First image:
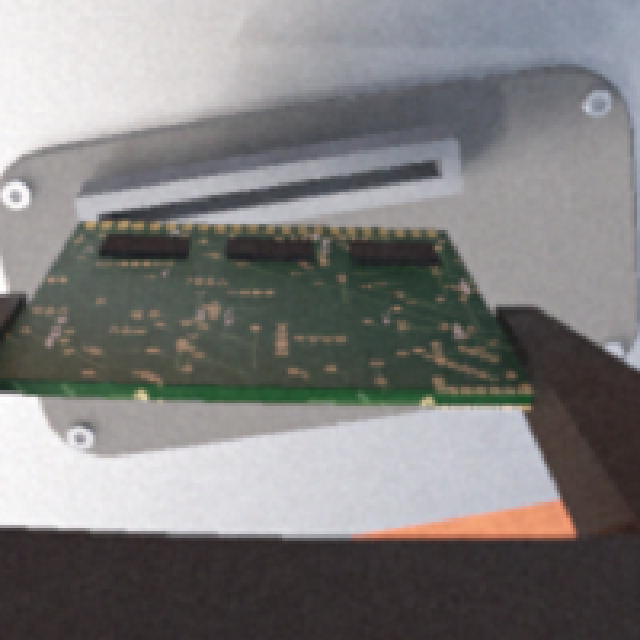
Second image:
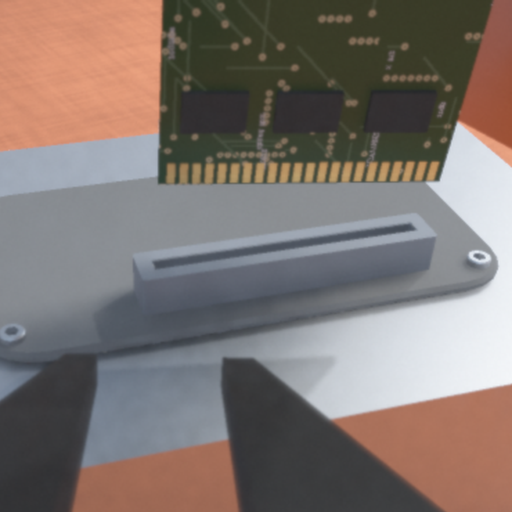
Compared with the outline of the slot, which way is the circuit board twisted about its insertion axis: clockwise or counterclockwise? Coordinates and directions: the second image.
It's twisted clockwise.
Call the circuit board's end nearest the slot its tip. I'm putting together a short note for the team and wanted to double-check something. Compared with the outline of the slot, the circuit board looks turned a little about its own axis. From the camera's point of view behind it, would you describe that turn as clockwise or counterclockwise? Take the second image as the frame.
Clockwise
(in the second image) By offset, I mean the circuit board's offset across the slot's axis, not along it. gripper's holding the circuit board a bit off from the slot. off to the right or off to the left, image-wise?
to the right
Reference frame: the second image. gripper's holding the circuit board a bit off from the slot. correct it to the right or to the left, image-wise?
to the left
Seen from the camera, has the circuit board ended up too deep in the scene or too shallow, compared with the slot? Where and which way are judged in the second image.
Too deep
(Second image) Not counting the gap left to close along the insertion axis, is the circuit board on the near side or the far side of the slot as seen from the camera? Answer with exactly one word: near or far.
far
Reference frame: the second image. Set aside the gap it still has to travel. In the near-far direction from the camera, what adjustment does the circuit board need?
Move it nearer the camera.
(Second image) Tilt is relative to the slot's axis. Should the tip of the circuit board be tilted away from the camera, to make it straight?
No
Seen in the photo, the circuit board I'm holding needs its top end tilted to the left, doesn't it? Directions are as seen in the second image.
Yes
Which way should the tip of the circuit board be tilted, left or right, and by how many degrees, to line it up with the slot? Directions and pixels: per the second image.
Right, 2.8 degrees
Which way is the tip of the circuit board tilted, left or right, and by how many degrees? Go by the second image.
Left, 2.8 degrees
